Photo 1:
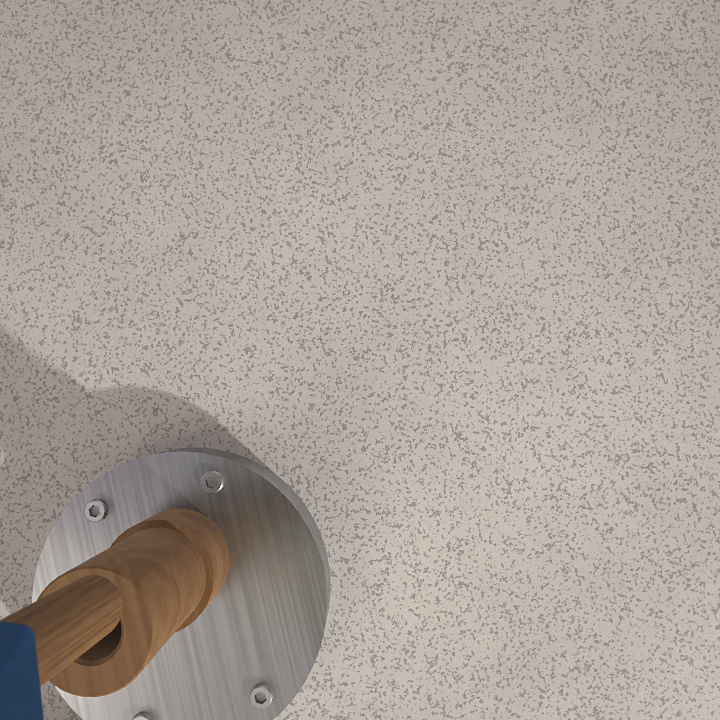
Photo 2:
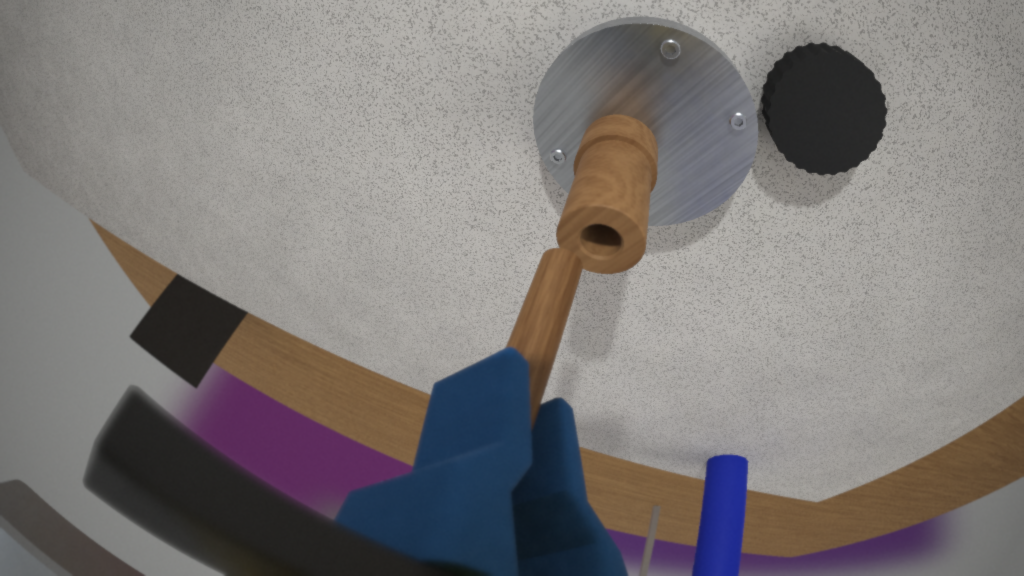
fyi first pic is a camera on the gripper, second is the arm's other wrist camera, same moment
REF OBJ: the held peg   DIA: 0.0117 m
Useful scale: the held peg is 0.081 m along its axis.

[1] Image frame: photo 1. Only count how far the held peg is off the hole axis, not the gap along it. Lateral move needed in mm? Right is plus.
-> -4.5 mm
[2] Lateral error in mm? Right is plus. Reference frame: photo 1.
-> 4.5 mm
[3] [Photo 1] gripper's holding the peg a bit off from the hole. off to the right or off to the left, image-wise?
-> to the right
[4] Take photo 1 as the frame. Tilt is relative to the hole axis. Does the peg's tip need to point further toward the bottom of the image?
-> No
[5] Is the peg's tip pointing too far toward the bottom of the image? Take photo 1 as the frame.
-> Yes
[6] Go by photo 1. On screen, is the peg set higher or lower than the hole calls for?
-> higher
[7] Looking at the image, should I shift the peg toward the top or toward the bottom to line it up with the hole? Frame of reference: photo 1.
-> Shift it toward the bottom of the image.
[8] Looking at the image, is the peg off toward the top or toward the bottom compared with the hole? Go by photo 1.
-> It's off toward the top of the image.
